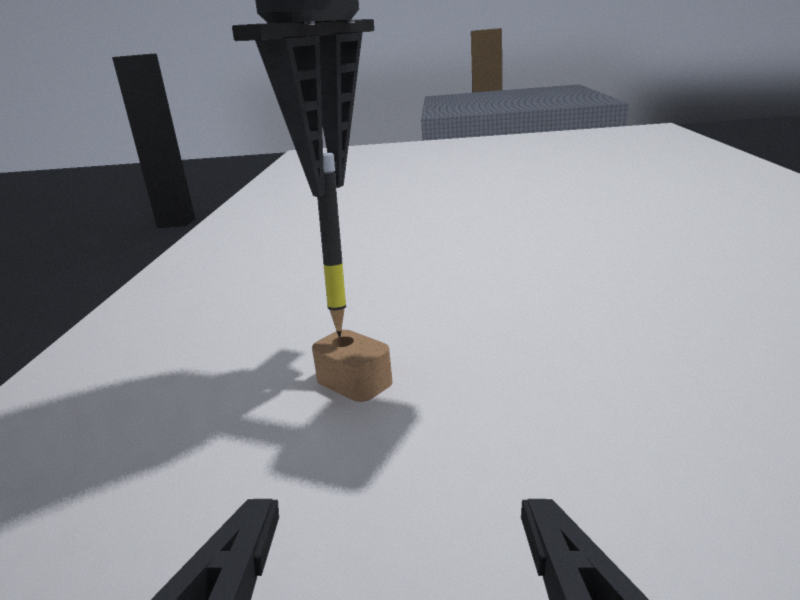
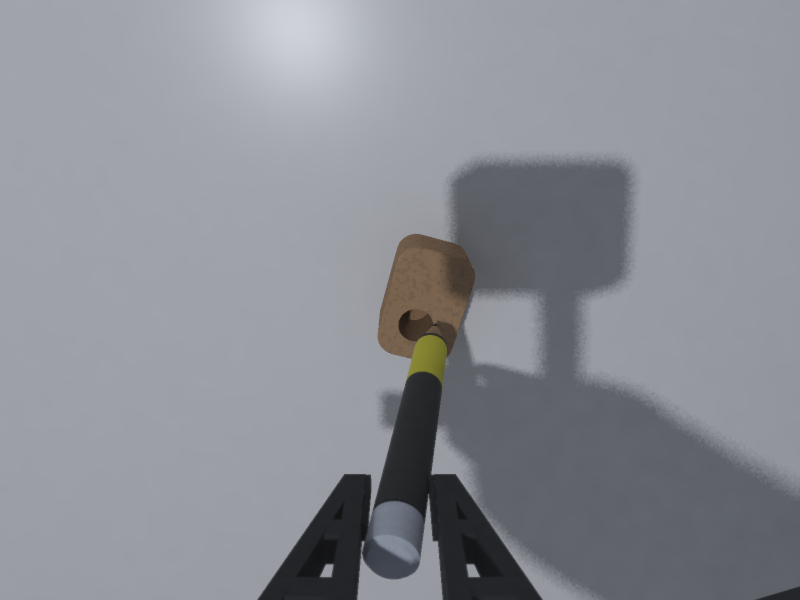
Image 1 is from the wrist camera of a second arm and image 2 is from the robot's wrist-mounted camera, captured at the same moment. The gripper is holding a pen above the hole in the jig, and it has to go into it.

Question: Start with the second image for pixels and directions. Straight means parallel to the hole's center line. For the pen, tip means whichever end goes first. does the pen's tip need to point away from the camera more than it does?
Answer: yes

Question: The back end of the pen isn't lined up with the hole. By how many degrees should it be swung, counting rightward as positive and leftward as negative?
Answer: +9°

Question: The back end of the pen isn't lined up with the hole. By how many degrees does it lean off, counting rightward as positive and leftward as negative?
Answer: -9°

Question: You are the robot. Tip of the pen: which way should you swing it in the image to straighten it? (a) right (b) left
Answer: b

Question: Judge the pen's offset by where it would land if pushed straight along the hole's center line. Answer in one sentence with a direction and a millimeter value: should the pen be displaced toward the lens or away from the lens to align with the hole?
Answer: It should be displaced 2.2 mm away from the lens.

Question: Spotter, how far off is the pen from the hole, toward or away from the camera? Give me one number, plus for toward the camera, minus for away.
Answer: +2.2 mm

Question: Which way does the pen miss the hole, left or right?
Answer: right
